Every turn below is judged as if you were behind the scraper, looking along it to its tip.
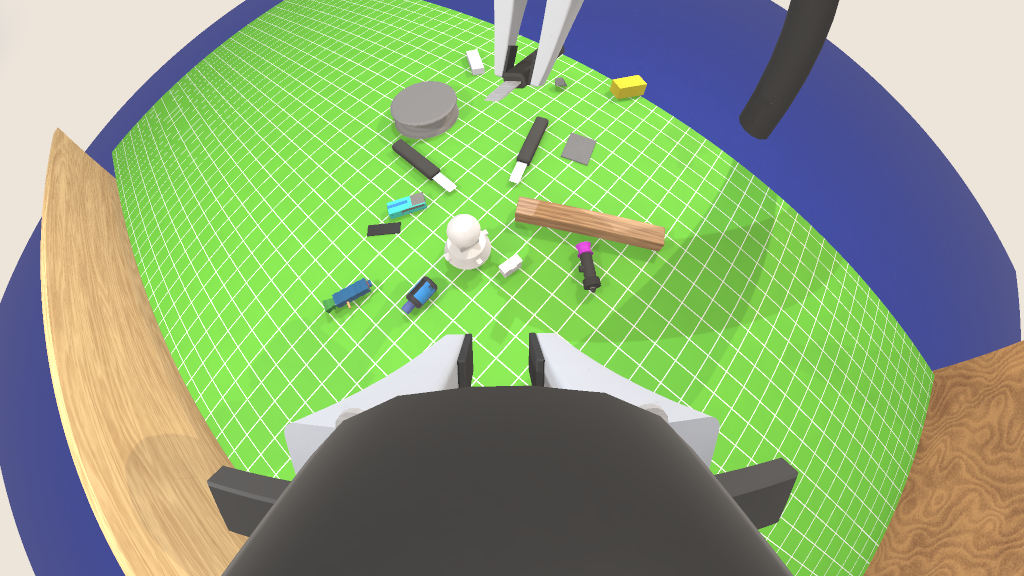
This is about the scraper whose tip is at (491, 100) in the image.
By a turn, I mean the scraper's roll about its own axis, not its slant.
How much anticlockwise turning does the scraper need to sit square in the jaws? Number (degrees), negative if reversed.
14
